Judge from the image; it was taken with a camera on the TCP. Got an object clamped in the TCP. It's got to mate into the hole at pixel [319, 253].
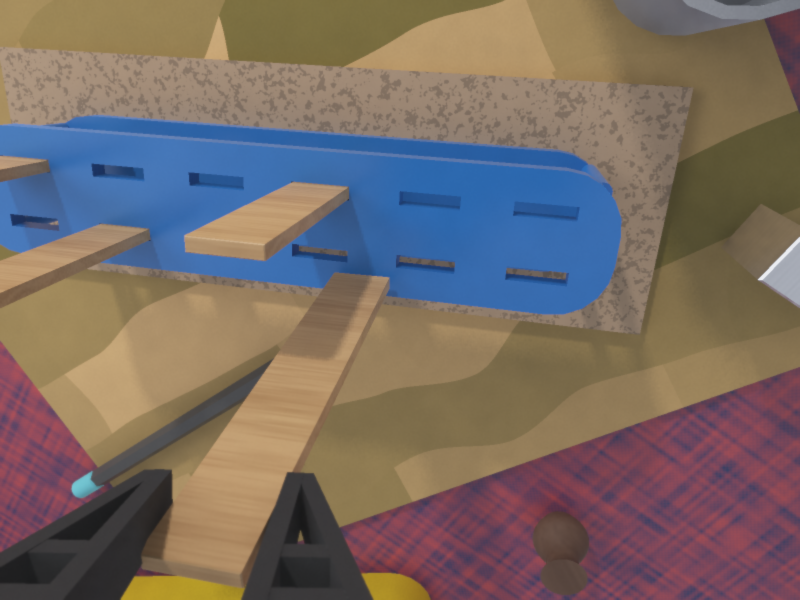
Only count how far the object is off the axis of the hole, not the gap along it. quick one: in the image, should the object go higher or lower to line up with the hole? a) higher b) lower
a
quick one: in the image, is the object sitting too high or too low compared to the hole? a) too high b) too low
b
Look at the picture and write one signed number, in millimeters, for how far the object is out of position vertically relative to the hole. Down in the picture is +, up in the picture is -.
+6.4 mm
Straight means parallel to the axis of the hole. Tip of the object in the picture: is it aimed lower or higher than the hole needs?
higher
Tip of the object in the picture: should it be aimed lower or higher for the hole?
lower
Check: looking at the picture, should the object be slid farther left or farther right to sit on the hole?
Farther left
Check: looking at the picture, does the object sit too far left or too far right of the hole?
Too far right
